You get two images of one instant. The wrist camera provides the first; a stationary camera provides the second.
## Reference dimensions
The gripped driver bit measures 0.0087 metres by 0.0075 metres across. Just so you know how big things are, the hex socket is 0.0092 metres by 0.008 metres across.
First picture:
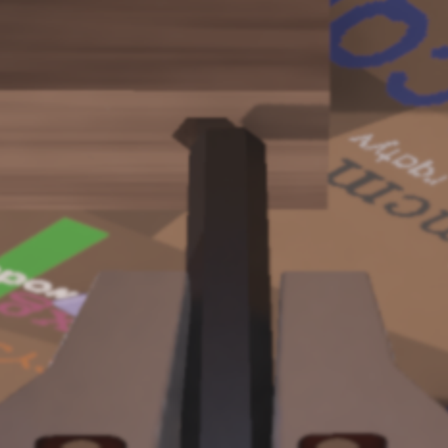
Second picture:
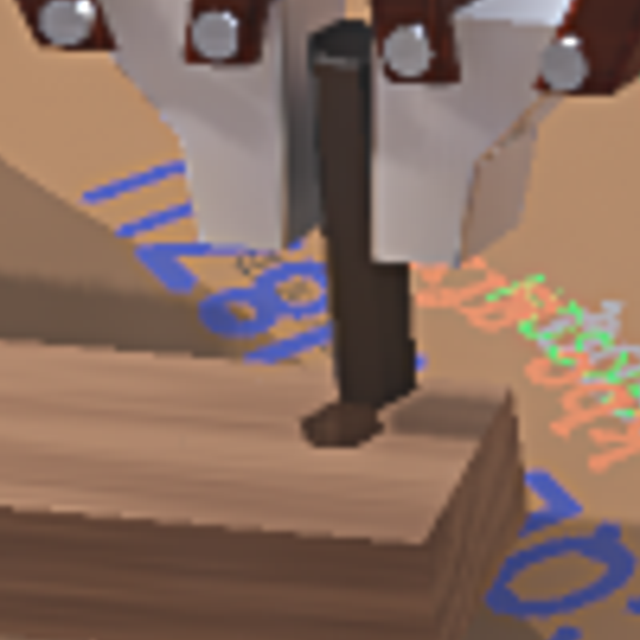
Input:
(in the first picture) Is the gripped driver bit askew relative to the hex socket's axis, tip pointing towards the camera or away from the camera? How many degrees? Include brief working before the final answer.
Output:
If it were straight, the gripped driver bit would be seen about 59° from end-on
It's seen about 60° from end-on
Its back end leans 60 - 59 = 1° away from the camera, so its tip points towards the camera
Final answer: Towards, 1°

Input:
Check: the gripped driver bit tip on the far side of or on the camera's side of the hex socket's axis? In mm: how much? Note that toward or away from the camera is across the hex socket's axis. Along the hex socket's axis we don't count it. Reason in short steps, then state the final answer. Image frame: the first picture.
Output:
The first picture: tip at (227, 141), hex socket at (209, 136)
The second picture: tip at (375, 387), hex socket at (343, 424)
Let g be the gap along the axis, d the offset away from the first picture's camera, and s the offset to the right in the first picture
s ≈ 2.1 mm
In the first picture it looks 0.5 mm out along the axis: 0.85 g + 0.53 d - 0.01 s = 0.5
In the second picture it looks 3.2 mm out along the axis: 0.84 g - 0.47 d - 0.29 s = 3.2
Solving: g = 2.7 mm, d = -3.3 mm
Final answer: Camera's side, 3.3 mm
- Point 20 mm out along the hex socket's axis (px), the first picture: (191, 304)
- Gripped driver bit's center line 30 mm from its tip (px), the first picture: (228, 433)
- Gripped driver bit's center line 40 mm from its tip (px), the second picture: (349, 44)
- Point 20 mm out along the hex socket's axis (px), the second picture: (317, 250)
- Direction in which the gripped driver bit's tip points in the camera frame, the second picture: [-0.04, 0.79, 0.61]
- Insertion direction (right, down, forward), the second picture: [0.03, 0.82, 0.57]
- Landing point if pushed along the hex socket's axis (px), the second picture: (379, 409)
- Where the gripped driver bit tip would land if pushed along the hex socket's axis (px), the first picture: (229, 122)

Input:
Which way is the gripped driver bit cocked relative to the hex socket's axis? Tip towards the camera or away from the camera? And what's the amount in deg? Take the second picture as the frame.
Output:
Away, 4°

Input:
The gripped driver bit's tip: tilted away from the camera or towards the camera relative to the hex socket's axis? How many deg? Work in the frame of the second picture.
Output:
Away, 4°
